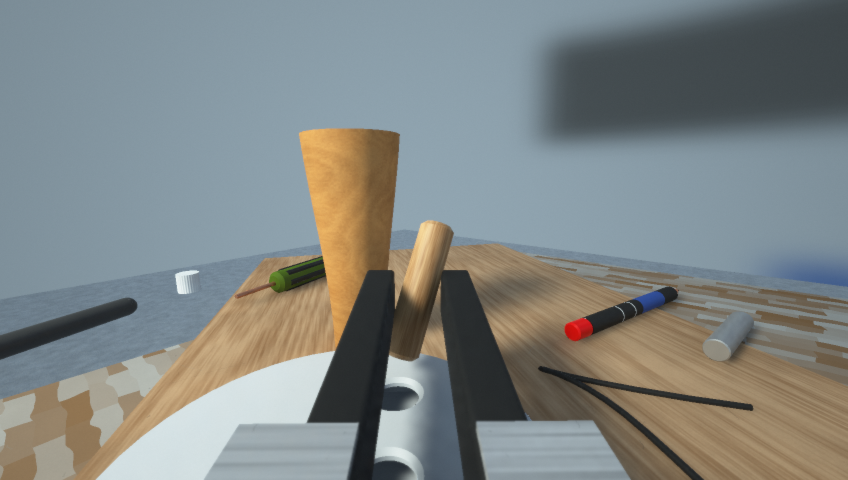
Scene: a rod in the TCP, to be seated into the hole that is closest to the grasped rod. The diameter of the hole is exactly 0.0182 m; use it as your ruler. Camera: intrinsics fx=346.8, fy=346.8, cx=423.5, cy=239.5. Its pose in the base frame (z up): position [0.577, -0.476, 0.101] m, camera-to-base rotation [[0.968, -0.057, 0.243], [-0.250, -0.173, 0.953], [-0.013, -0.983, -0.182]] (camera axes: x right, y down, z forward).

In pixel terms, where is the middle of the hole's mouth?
[396, 392]
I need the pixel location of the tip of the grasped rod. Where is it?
[399, 356]
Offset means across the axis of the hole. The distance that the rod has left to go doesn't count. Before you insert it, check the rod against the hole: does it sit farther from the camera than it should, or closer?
Farther
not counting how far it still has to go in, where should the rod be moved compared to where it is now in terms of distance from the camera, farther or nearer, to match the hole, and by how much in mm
nearer, 10 mm
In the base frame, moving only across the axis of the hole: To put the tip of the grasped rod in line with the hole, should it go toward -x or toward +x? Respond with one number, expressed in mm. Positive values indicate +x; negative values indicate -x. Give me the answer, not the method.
-4
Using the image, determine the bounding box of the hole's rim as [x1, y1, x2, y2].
[372, 379, 419, 407]
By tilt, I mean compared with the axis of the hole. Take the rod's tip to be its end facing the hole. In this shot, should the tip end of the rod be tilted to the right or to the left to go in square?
It should be tilted to the right.
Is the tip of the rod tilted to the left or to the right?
The tip is tilted to the left.
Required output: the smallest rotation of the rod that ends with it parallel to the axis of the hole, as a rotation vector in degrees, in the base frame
[15, -22, 0]
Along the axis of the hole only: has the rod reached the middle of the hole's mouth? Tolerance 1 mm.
no
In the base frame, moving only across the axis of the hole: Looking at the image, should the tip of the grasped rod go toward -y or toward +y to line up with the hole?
-y
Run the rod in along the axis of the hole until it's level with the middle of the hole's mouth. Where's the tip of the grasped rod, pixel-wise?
[400, 377]
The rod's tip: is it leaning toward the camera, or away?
toward
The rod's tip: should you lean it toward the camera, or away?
away
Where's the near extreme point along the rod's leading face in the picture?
[401, 359]
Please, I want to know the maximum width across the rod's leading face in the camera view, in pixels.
27
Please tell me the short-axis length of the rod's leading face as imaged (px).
5
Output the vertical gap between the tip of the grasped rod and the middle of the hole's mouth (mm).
10
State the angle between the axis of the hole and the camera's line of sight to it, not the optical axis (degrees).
56
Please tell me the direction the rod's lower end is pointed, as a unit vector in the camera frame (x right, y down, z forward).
[-0.28, 0.94, -0.17]
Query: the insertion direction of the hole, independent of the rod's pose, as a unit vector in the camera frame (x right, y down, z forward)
[0.01, 0.98, 0.18]
